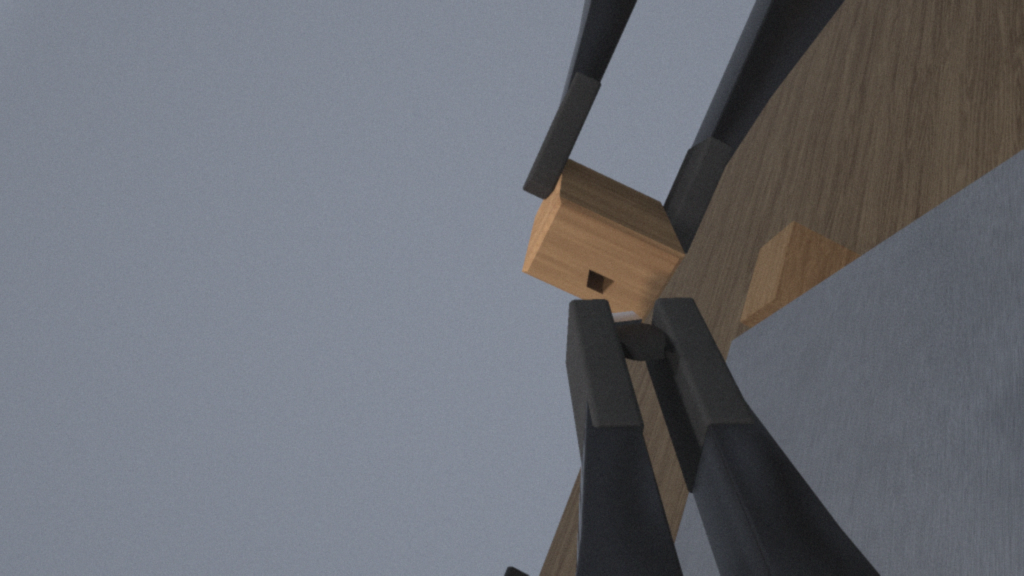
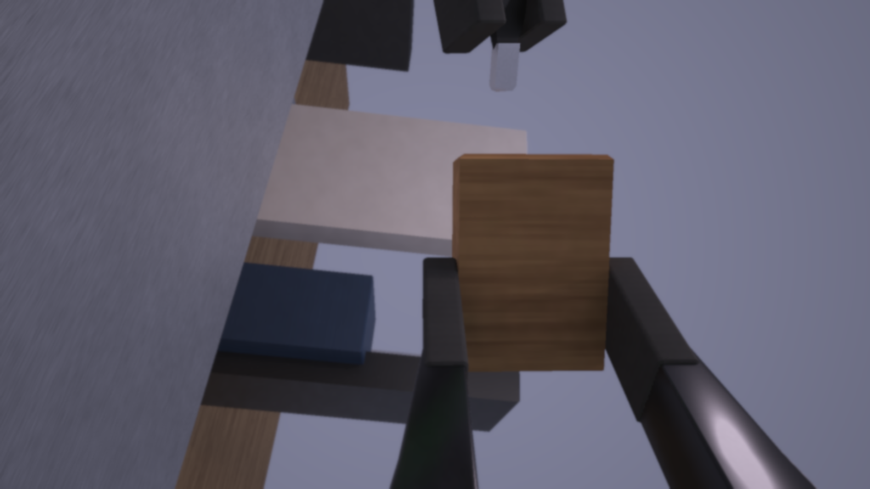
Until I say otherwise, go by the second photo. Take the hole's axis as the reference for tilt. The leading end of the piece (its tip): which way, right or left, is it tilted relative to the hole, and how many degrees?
Left, 3.8°

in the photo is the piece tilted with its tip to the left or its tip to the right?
left

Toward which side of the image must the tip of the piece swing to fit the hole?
Right

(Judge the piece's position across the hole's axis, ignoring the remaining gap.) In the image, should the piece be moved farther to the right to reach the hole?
Yes

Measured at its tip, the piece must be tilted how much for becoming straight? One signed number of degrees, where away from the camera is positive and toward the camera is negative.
-16.8°

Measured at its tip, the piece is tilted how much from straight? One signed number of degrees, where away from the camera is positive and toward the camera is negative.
+16.8°

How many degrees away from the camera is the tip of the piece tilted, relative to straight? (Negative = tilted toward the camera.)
16.8°
